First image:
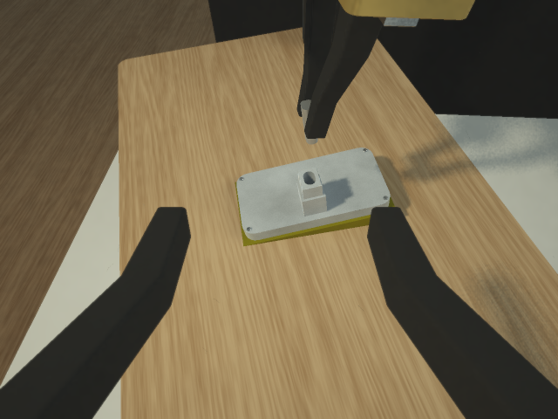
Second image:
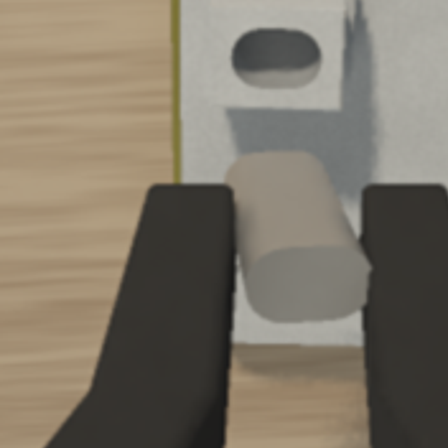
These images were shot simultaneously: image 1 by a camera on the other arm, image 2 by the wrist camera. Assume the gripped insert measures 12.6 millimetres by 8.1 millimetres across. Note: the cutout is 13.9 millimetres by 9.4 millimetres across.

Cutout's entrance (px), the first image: (309, 178)
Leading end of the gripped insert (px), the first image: (311, 139)
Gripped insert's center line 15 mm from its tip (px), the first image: (309, 121)
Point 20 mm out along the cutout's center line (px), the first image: (307, 161)
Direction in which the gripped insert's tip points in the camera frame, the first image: [0.16, 0.67, 0.73]
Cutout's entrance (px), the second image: (276, 58)
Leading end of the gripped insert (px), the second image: (275, 183)
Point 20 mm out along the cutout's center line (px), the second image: (274, 93)
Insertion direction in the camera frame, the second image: [0.00, -0.34, 0.94]
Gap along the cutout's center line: 41.4 mm
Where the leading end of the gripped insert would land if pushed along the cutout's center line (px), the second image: (280, 92)
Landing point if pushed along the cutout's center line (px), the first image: (315, 175)
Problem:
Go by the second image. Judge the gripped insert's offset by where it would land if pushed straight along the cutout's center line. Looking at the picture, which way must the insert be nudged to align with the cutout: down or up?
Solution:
Up
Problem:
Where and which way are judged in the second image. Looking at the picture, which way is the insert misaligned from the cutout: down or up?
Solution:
Down
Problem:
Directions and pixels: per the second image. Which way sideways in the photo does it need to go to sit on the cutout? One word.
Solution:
left
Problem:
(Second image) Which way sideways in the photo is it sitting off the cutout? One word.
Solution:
right
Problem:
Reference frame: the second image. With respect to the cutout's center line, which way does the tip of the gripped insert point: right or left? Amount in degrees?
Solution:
8° left
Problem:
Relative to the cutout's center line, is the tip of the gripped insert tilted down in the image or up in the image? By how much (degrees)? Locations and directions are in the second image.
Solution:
1° up
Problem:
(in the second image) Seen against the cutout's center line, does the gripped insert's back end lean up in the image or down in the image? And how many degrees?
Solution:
1° down
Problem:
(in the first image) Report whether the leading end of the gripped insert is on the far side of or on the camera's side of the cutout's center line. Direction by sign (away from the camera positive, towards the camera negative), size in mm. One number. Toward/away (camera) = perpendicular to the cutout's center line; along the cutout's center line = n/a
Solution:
+1.4
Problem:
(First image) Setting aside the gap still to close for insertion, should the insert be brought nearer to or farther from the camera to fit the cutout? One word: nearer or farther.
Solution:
nearer
